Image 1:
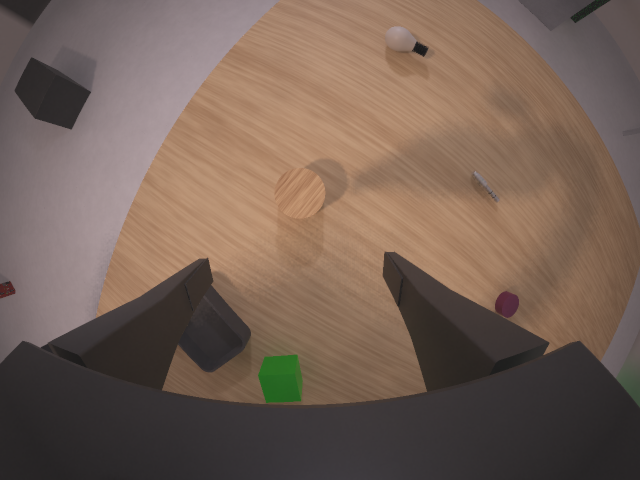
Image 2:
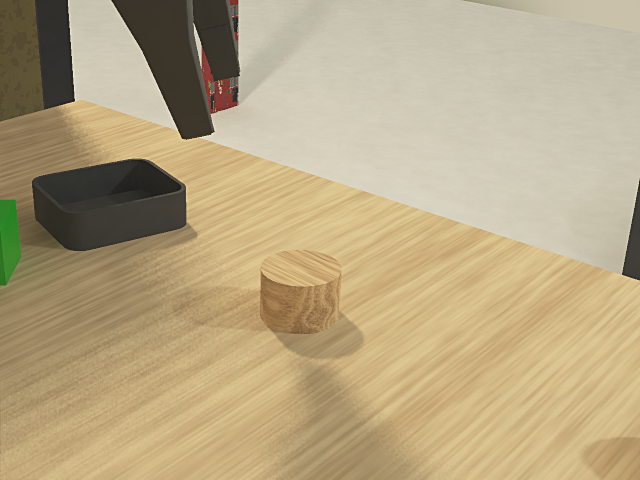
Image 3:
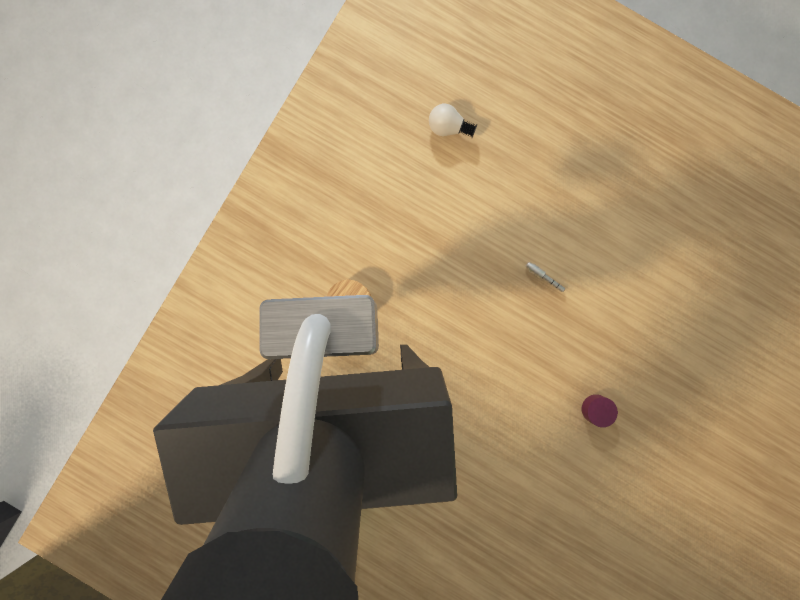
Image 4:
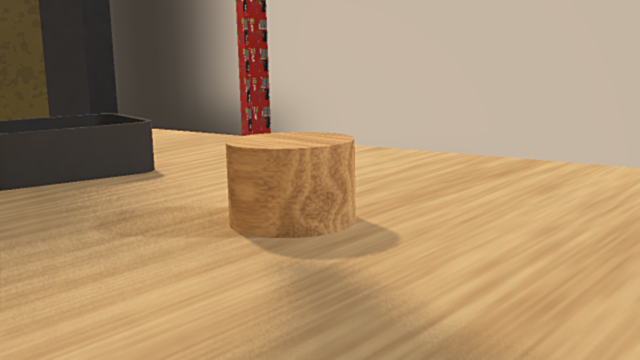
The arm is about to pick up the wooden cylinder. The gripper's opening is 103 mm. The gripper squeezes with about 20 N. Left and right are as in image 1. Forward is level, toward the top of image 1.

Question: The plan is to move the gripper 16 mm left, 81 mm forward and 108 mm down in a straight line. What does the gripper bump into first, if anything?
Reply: Nothing
